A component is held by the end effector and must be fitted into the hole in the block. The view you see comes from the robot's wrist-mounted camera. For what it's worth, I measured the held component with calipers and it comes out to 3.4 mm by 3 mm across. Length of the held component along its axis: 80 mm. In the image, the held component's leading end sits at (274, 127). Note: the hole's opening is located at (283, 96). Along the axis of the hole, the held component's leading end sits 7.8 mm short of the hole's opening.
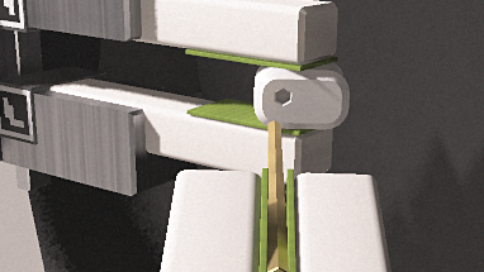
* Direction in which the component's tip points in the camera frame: [-0.07, -0.32, 0.94]
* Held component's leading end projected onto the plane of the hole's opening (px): (274, 118)
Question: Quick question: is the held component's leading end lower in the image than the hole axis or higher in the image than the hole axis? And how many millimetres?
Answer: Lower, 5.4 mm
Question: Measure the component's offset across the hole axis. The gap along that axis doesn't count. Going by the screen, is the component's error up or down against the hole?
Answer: The error is down on the screen.
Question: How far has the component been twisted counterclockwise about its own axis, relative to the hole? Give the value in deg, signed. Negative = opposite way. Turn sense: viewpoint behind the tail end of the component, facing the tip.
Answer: -1
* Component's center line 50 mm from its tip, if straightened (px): (276, 202)
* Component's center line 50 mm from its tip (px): (276, 202)
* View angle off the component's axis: 15°
